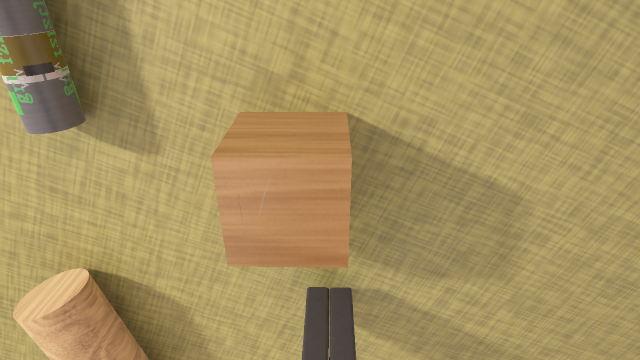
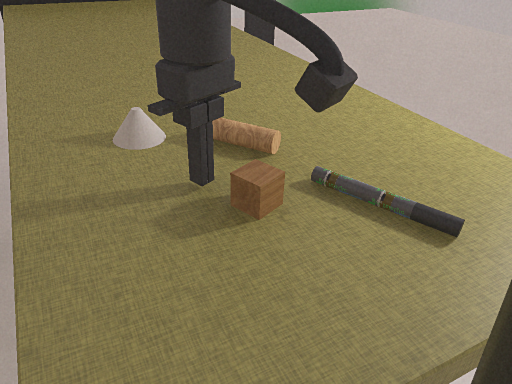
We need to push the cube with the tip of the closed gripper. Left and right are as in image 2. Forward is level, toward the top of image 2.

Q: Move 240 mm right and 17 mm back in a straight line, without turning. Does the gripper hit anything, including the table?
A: Yes
